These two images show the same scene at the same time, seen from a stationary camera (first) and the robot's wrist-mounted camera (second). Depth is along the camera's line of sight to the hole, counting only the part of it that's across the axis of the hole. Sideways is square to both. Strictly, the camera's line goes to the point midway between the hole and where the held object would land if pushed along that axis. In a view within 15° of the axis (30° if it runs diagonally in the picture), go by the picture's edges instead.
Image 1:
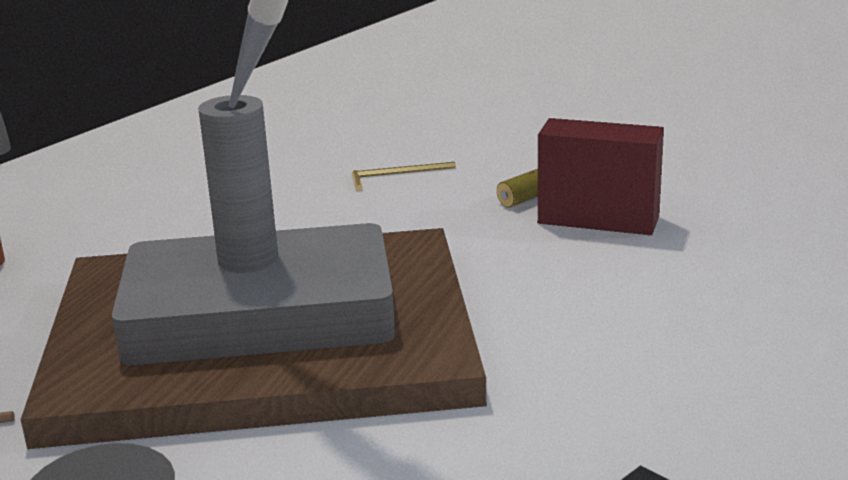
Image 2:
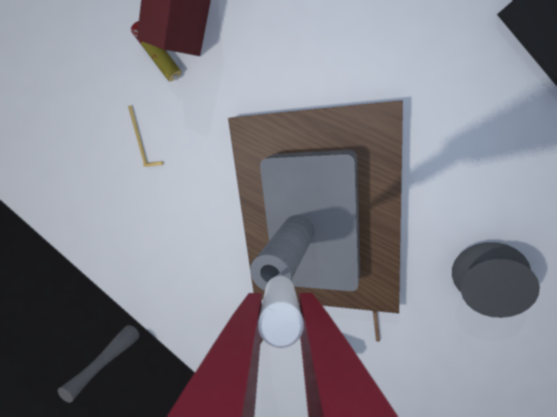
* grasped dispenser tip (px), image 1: (231, 105)
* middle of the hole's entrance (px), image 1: (230, 105)
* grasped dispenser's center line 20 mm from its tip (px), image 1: (245, 67)
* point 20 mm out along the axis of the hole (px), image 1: (225, 57)
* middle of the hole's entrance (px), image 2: (270, 274)
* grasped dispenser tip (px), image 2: (279, 275)
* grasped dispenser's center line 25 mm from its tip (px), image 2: (279, 282)
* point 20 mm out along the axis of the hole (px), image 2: (258, 292)
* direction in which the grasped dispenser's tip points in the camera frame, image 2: [0.00, 0.07, 1.00]
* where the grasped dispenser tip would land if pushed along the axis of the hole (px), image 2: (280, 273)
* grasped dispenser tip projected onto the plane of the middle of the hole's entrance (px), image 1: (232, 111)
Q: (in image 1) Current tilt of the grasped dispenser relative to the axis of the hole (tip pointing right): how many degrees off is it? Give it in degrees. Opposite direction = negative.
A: -20
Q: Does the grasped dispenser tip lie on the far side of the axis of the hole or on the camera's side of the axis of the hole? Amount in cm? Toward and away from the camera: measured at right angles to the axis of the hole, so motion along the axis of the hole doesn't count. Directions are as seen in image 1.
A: 0.7 cm to the camera's side
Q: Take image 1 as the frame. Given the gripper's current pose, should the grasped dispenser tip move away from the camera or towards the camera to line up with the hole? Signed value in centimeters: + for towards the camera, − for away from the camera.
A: -0.7
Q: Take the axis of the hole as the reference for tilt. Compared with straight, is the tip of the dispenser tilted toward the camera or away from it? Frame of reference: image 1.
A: The tip is tilted 22° away from the camera.
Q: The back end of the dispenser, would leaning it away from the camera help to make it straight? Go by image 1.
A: Yes
